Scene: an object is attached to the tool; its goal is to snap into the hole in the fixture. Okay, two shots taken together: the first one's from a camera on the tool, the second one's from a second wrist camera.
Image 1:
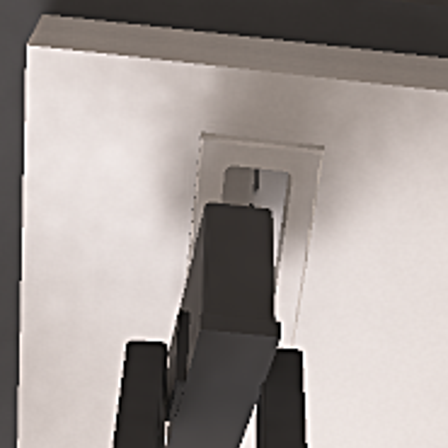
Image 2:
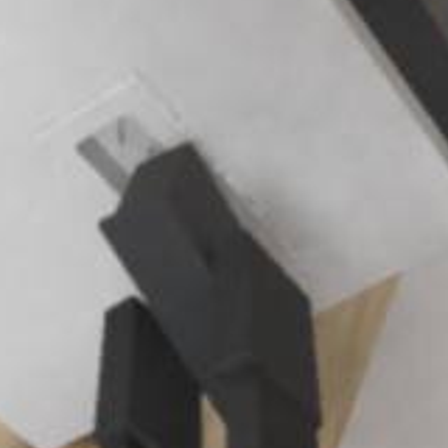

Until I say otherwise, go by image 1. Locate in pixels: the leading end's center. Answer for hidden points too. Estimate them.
(218, 278)
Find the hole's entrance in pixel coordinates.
(246, 270)
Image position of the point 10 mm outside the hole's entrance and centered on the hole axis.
(243, 316)
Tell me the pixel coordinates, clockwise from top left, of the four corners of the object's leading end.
(205, 199), (274, 207), (230, 345), (171, 339)
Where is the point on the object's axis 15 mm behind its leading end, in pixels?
(216, 383)
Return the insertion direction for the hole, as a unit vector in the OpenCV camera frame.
[0.07, -0.41, 0.91]
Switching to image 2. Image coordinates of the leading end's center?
(224, 256)
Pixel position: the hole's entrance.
(176, 209)
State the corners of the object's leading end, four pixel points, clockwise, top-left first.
(133, 165), (191, 138), (311, 343), (255, 364)
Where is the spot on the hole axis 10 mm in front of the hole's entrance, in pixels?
(182, 259)
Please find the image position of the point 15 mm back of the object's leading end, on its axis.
(208, 315)
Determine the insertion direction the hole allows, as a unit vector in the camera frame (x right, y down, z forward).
[-0.09, -0.70, 0.70]
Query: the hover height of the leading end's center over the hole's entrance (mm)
8.4 mm
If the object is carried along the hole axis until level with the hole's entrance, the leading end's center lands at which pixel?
(218, 215)
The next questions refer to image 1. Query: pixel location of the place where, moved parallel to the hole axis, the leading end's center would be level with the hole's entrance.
(222, 241)
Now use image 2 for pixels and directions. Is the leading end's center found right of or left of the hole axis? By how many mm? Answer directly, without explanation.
Right, 5.4 mm
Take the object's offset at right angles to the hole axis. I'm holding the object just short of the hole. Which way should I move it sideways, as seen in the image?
Left.
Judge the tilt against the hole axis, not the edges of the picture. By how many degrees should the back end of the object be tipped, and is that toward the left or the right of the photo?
12.1°, toward the right.
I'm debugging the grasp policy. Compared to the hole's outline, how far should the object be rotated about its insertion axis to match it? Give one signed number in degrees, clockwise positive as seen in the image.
-4.1°
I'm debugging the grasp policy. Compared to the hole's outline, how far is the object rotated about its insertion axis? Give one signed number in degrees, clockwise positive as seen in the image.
4.1°
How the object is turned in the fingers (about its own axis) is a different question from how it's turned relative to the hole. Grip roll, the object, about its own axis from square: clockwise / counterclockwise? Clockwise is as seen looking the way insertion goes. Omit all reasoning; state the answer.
Clockwise
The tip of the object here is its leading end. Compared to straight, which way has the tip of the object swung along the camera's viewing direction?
Away from the camera
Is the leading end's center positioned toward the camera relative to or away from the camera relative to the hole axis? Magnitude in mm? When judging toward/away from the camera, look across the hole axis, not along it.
Away, 2.0 mm
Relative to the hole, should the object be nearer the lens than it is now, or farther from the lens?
Nearer
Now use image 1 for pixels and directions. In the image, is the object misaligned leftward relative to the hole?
Yes
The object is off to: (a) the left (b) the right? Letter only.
a
